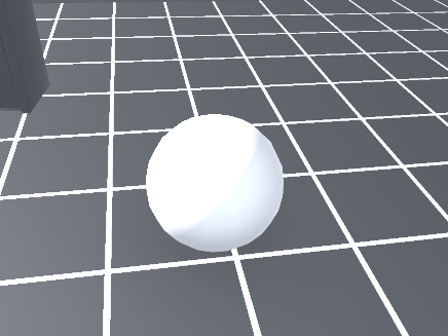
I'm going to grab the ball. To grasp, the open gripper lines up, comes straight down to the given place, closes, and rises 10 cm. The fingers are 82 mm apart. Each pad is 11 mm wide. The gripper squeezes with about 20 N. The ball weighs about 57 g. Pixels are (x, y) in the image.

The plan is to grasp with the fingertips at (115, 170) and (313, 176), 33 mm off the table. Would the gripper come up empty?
No.
